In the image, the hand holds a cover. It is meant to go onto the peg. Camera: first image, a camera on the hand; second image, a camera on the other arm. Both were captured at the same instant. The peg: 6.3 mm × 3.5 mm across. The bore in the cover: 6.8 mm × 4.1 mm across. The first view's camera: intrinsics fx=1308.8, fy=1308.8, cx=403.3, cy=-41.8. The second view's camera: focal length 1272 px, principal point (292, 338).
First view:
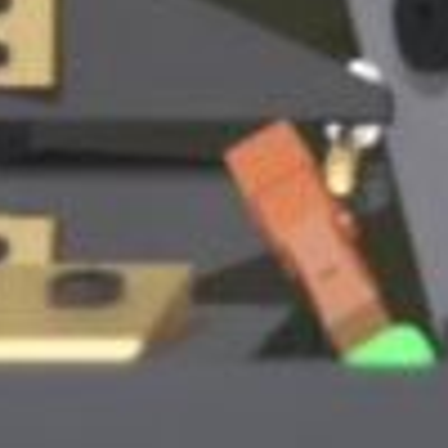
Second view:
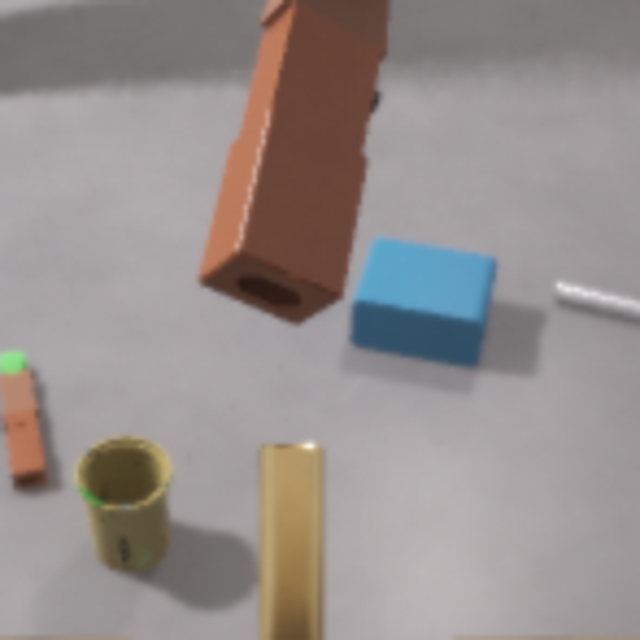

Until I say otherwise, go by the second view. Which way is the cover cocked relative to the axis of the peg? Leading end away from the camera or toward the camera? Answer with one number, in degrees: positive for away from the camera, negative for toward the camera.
-16
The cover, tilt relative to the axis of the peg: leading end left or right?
left
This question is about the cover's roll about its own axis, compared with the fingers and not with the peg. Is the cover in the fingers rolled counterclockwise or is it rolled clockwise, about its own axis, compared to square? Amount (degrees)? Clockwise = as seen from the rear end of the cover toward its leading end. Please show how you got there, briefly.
Across its leading end, its midline runs from (215, 268) to (320, 314)
Square in the fingers, that would run from (208, 280) to (329, 303)
So it's rolled about 27° counterclockwise
Final answer: counterclockwise, 27°
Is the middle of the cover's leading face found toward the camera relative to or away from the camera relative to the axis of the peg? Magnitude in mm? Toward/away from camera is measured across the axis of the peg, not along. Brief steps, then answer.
Leading end at (269, 291), peg at (292, 444)
Gap along the axis ≈ 13.7 mm
Pushed straight on, it lands at (268, 436)
Its miss has a component of 7.2 px toward the camera
Scale that way ≈ 0.97 px/mm
Offset = 7.2 / 0.97 = 7.4 mm
Final answer: toward, 7.4 mm
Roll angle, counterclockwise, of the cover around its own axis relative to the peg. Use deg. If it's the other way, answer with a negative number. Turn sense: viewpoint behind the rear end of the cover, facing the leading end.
29
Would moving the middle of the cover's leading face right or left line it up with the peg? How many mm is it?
right, 2.2 mm
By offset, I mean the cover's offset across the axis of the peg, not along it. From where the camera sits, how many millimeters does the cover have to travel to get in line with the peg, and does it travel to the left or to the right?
2.2 mm, to the right
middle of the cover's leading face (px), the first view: (276, 172)
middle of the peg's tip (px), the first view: (339, 172)
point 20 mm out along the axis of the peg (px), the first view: (333, 200)
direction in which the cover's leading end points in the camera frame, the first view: [-0.28, -0.18, 0.94]
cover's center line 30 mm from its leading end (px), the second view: (323, 40)
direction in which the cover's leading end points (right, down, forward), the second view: [-0.18, 0.89, -0.43]
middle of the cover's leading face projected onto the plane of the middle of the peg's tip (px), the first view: (285, 156)
